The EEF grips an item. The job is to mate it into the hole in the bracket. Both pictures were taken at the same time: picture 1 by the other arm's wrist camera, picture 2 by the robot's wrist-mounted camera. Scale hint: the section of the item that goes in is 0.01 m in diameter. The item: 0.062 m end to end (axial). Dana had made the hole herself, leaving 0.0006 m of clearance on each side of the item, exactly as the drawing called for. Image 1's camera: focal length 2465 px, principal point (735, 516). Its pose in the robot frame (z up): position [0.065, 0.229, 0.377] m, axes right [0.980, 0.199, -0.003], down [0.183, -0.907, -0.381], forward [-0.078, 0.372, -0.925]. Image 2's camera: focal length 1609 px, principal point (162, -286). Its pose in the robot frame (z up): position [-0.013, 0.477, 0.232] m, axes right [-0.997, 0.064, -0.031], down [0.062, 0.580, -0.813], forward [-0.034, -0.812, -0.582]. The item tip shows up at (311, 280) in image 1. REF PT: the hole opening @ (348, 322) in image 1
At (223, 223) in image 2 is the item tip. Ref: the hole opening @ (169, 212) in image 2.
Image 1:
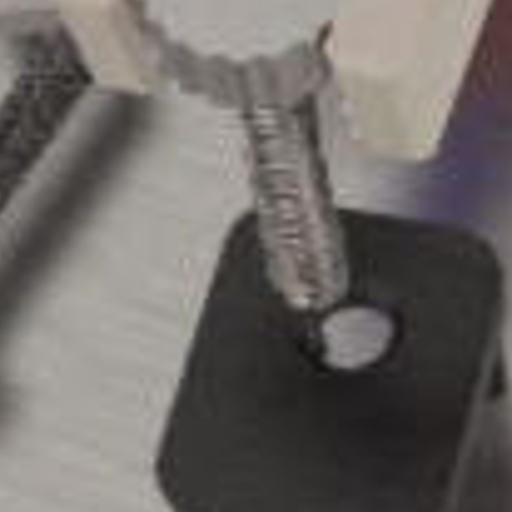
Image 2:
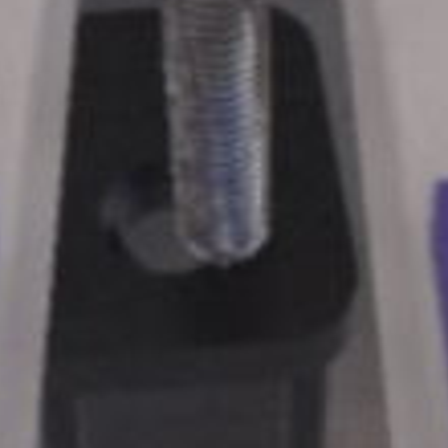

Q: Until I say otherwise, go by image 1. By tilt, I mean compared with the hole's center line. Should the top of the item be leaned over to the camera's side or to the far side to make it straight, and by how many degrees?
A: To the camera's side, 4 degrees.
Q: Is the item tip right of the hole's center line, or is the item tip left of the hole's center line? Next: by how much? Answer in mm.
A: 2.8 mm left
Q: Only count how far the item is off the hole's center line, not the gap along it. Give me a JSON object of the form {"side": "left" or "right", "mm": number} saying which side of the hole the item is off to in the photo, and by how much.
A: {"side": "left", "mm": 2.8}
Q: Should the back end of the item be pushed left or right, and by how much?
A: Left, 4°
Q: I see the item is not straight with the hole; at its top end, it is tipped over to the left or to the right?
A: It is tipped to the right.
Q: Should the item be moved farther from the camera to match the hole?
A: No
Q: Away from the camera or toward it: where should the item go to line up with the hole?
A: Toward it
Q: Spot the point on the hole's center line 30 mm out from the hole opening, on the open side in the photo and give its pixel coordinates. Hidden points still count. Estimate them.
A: (311, 210)
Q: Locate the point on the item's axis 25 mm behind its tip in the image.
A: (288, 170)
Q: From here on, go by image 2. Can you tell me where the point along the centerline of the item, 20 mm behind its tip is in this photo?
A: (219, 114)
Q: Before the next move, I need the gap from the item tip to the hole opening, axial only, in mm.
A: 2.6
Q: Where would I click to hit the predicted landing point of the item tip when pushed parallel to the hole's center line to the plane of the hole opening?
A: (223, 238)
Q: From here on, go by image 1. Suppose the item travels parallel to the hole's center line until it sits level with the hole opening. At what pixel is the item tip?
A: (314, 289)
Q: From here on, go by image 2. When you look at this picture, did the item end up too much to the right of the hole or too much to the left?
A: right
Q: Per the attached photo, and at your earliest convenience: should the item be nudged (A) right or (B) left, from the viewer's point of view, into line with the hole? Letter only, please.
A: B
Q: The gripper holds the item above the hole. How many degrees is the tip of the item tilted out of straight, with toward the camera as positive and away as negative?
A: -5°
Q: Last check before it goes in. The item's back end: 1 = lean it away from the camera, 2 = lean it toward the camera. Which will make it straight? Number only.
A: 1
